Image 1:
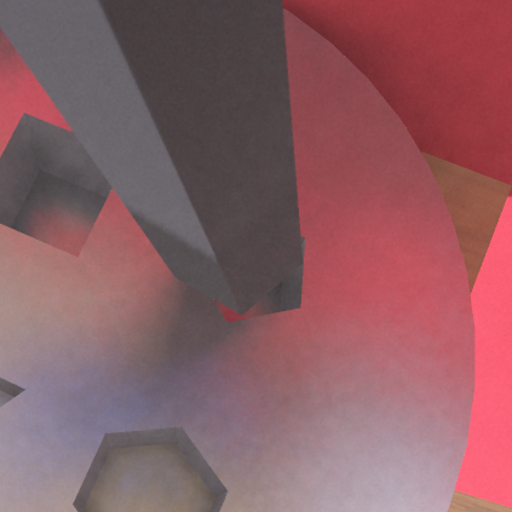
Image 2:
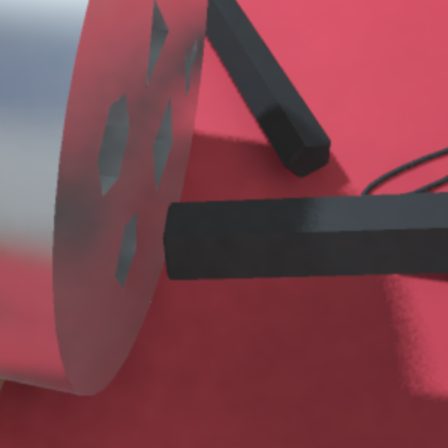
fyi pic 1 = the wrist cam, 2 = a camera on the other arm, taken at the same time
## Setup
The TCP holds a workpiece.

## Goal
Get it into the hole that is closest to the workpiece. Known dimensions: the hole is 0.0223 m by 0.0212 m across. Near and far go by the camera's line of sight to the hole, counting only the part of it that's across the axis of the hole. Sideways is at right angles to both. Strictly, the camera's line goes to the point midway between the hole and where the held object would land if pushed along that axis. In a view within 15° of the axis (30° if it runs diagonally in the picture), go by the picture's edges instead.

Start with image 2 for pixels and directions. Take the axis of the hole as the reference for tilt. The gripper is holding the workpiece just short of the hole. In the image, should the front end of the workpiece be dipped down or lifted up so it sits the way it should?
up

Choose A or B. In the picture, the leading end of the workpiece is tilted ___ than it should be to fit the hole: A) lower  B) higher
A

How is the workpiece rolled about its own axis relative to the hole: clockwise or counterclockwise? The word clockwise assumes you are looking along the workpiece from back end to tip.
Counterclockwise
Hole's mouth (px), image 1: (251, 267)
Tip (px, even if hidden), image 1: (236, 252)
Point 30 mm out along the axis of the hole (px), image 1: (274, 212)
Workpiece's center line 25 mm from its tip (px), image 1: (221, 211)
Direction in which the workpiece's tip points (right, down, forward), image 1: [0.27, 0.22, 0.94]
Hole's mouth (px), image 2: (127, 250)
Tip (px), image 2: (169, 242)
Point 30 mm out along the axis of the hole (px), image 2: (226, 267)
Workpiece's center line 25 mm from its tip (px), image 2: (253, 239)
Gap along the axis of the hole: 12.1 mm
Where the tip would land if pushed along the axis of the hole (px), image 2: (130, 235)
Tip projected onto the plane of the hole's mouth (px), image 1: (230, 271)
